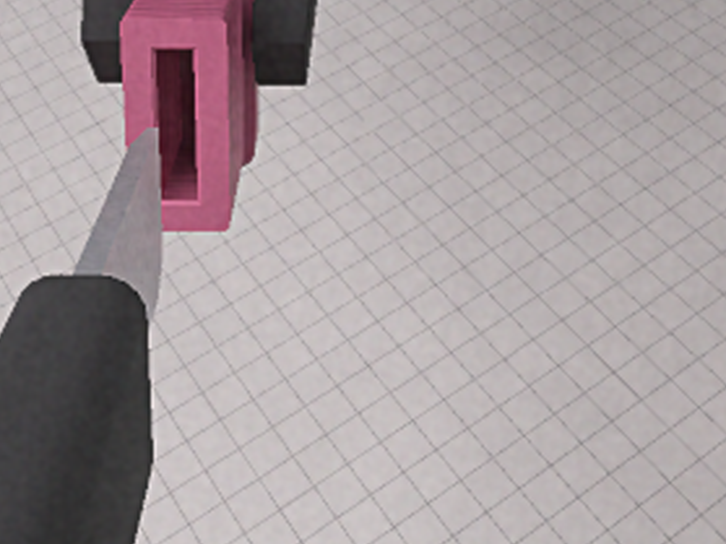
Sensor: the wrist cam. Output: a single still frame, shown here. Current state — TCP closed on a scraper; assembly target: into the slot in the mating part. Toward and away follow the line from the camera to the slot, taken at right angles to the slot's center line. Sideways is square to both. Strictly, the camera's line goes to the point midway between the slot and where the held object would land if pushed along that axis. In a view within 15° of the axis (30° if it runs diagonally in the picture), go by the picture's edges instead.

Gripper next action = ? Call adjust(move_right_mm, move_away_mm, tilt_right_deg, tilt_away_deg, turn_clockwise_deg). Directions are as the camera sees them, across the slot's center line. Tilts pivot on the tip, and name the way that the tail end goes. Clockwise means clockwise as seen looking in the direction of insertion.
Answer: adjust(-0.2, -0.6, 0, 0, 0)
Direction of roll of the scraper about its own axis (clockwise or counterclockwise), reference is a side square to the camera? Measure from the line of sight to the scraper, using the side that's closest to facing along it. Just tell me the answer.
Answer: counterclockwise
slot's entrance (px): (176, 128)
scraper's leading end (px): (155, 191)
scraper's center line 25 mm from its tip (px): (114, 307)
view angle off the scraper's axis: 26°
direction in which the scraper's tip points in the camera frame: [0.00, -0.32, 0.95]
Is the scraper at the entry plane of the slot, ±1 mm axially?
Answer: no
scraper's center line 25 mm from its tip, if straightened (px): (114, 307)
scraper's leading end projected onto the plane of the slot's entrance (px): (176, 132)
